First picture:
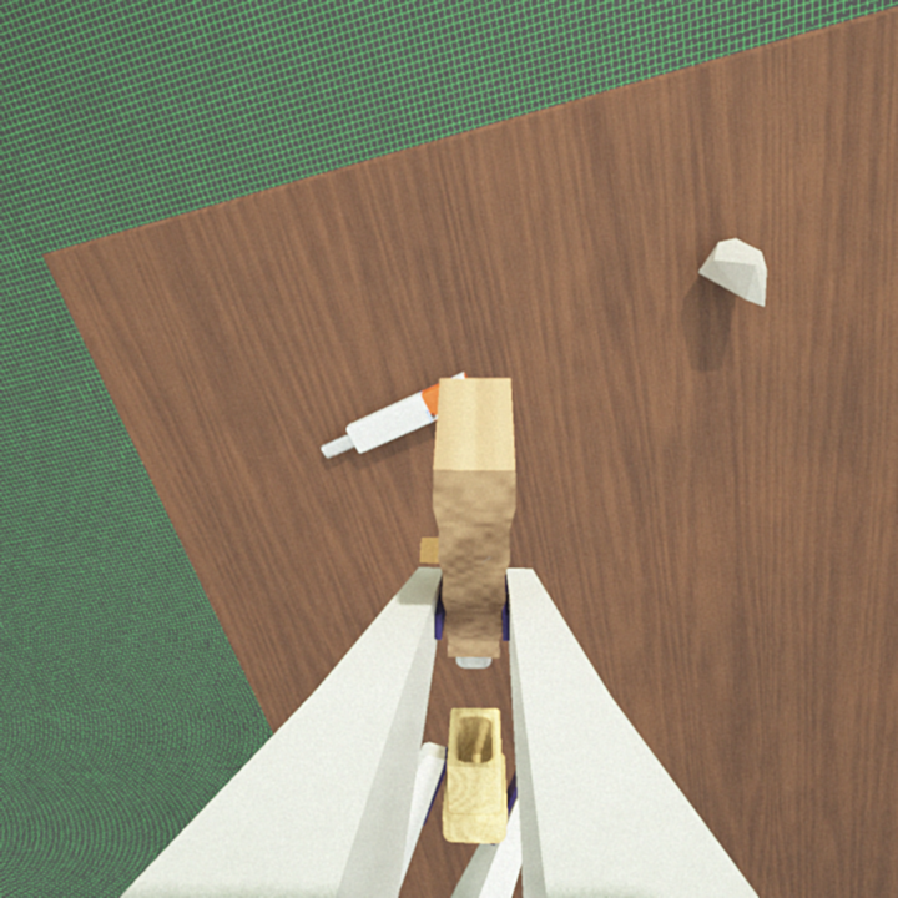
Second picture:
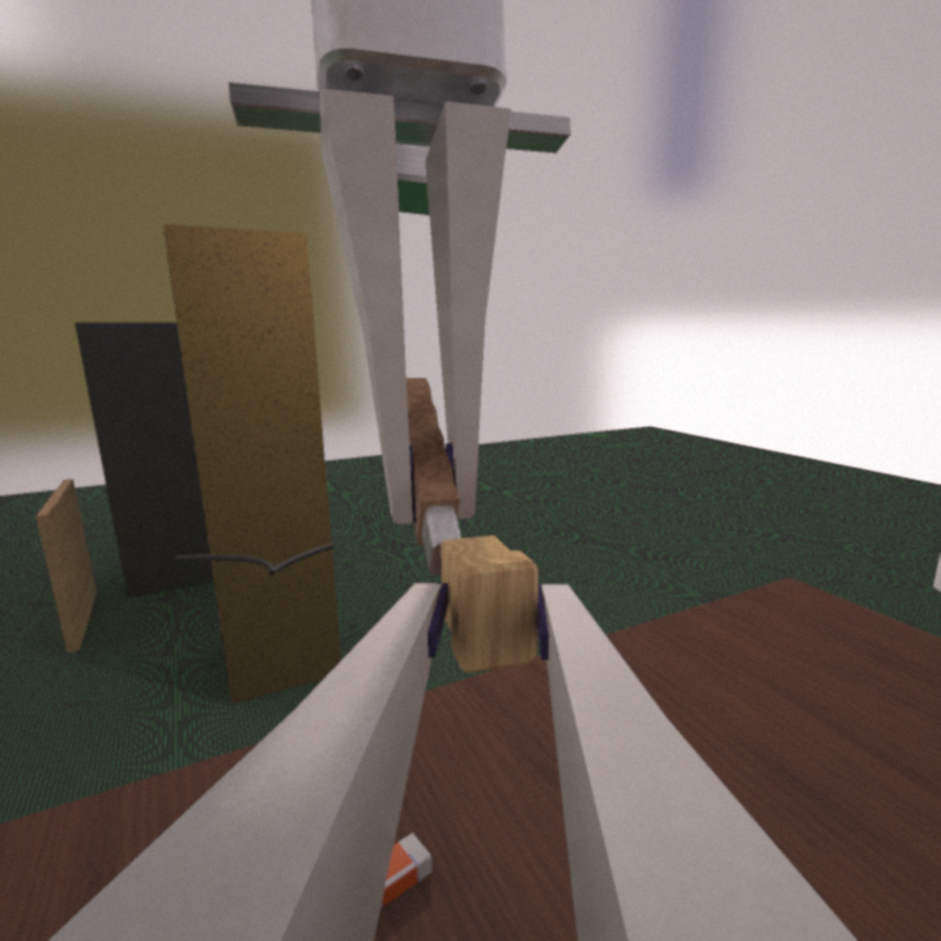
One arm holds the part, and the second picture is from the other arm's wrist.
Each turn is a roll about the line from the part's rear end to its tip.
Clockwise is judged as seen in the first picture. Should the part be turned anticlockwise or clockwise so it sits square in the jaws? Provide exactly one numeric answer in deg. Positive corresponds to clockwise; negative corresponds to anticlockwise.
+1
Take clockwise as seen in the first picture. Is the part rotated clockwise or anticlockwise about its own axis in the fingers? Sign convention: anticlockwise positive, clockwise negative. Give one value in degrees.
+1
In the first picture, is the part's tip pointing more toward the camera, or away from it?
away
